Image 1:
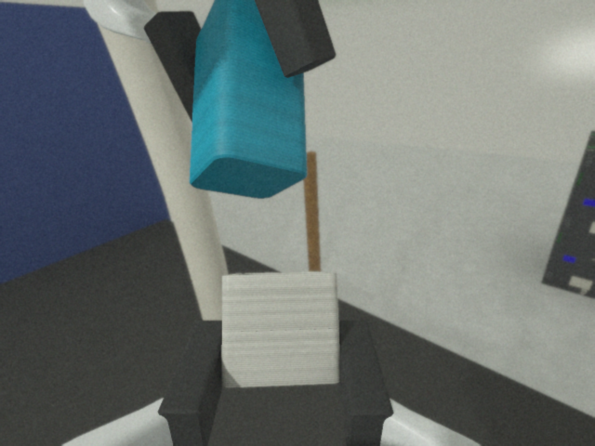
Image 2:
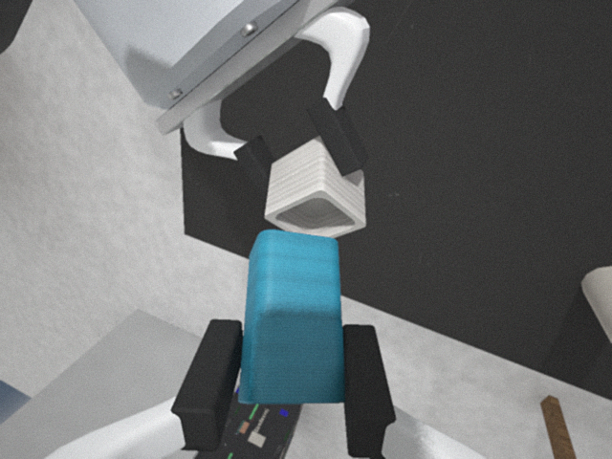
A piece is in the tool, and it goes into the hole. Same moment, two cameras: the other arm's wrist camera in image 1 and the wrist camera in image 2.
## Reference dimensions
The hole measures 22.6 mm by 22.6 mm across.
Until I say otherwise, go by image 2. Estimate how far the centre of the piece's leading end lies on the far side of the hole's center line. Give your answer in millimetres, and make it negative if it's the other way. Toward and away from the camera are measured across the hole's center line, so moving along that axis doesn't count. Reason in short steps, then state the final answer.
Image 2: tip at (291, 248), hole at (315, 221)
Image 1: tip at (247, 181), hole at (280, 273)
Let g be the gap along the axis, d the offset away from image 2's camera, and s the offset to the right in image 2
s ≈ -6.8 mm
In image 2 it looks 7.9 mm out along the axis: 0.85 g + 0.53 d + 0.02 s = 7.9
In image 1 it looks -7.1 mm across the axis (right is positive): 0.68 d - 0.73 s = -7.1
Solving: g = 20.5 mm, d = -17.7 mm
Answer: -17.7
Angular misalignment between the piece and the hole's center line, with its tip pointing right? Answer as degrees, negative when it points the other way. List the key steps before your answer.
Tip at (291, 248)
30 mm back along its center line: (289, 365)
If it were straight, that would be at (282, 364)
The difference has a component of 7.5 px right
At about 4.29 px/mm, that's 7.5 / 4.29 = 1.7 mm
Its back end leans asin(1.7 / 30) = 3° that way, so its tip points left
Answer: -3
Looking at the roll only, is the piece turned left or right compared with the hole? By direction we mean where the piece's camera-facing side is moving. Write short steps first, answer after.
Across its tip, its midline runs from (255, 244) to (326, 253)
Matched to the hole, that would run from (264, 236) to (315, 259)
So it's rolled about 32° left
Answer: Left
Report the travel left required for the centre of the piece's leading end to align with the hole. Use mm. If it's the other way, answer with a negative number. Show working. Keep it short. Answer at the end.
Tip at (291, 248), hole at (315, 221)
Gap along the axis ≈ 20.6 mm
Pushed straight in, it lands at (296, 189)
Its miss has a component of 20.5 px left
Scale that way ≈ 3.02 px/mm
Offset = 20.5 / 3.02 = 6.8 mm
Answer: -6.8
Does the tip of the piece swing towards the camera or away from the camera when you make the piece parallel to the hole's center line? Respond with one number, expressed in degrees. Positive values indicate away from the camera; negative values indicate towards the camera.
+4
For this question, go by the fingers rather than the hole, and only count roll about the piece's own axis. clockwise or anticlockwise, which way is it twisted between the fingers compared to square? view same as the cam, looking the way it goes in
clockwise
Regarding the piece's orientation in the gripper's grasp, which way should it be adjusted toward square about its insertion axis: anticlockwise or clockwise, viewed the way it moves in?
Anticlockwise
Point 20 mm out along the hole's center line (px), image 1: (279, 200)
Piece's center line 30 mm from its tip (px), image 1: (248, 64)
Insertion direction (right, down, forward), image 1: [0.02, 0.99, -0.13]
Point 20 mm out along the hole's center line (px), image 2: (313, 273)
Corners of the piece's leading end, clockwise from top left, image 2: (262, 227), (340, 238), (314, 265), (249, 258)
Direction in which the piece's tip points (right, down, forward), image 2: [0.00, -0.90, 0.44]
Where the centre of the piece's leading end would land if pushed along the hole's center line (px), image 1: (247, 275)
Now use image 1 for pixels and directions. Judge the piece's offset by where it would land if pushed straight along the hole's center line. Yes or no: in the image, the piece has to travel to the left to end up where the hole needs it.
No
